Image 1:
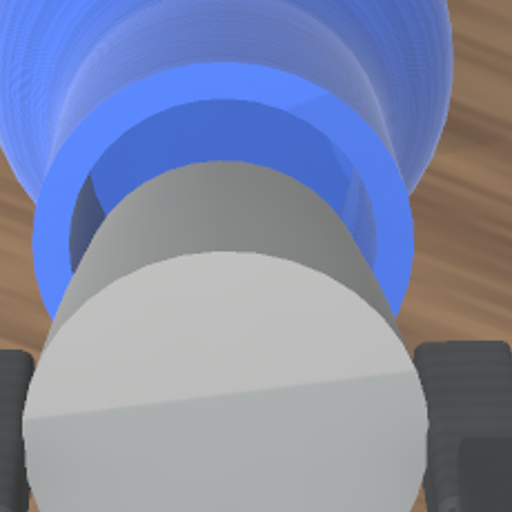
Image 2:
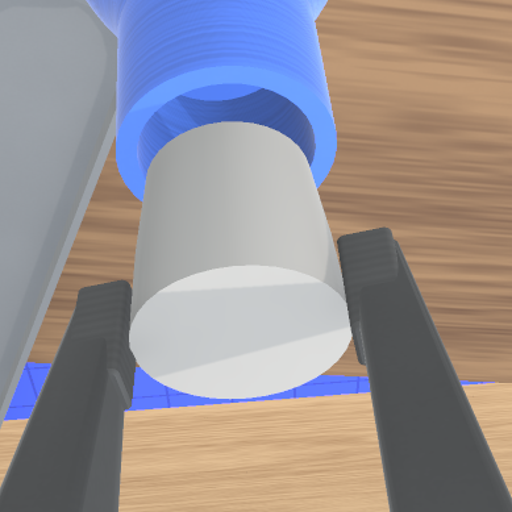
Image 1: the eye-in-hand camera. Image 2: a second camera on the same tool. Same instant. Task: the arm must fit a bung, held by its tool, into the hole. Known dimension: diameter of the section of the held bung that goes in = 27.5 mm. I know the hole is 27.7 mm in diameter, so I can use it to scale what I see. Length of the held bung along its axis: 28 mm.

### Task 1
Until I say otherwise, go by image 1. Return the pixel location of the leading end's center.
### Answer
(222, 296)

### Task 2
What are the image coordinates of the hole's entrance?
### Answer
(223, 247)

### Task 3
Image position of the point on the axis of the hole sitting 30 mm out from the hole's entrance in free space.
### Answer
(226, 387)

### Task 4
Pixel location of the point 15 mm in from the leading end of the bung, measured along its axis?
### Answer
(224, 367)

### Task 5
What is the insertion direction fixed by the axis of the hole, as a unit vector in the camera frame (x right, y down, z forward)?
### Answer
[-0.01, -0.35, 0.93]

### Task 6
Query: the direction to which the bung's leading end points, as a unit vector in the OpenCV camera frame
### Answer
[-0.01, -0.35, 0.93]

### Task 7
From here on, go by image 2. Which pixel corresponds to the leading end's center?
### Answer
(228, 182)

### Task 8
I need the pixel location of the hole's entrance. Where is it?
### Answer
(226, 152)

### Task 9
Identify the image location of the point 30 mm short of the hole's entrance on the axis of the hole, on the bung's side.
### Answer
(239, 306)

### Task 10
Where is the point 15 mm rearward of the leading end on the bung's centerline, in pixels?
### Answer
(235, 260)

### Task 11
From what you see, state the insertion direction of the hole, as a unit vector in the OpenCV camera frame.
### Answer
[-0.07, -0.73, 0.68]

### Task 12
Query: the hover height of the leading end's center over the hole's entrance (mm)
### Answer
8

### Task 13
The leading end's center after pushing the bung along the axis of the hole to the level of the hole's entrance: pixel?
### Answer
(225, 145)

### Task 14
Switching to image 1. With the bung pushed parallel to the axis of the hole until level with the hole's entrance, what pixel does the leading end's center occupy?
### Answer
(222, 263)

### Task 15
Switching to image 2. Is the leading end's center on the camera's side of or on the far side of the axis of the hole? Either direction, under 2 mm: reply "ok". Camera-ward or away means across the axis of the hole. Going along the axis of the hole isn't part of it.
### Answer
ok
